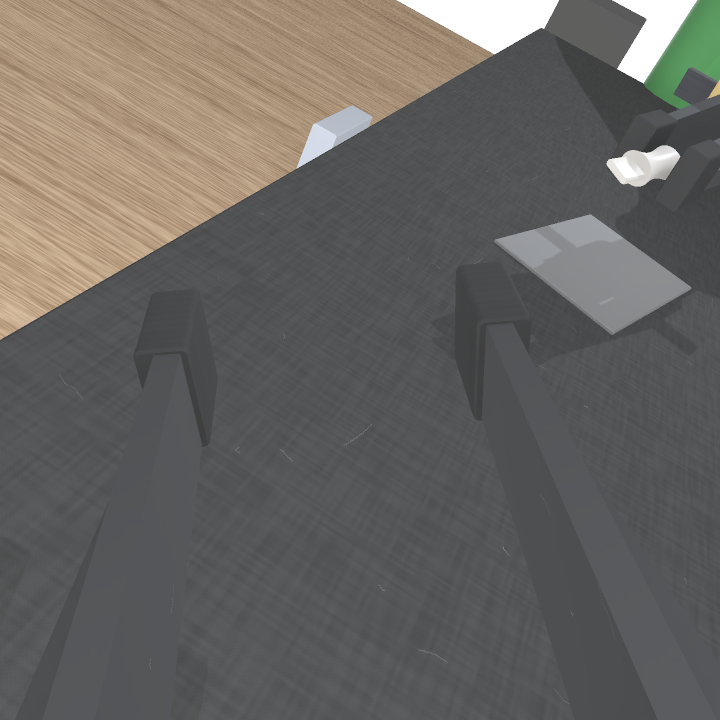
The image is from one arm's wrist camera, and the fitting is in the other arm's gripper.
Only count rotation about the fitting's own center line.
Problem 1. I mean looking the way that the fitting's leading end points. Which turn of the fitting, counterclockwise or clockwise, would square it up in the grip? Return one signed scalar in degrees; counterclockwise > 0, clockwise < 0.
-14

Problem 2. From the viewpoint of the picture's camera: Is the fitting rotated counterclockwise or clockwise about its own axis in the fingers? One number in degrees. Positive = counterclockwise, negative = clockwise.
-14
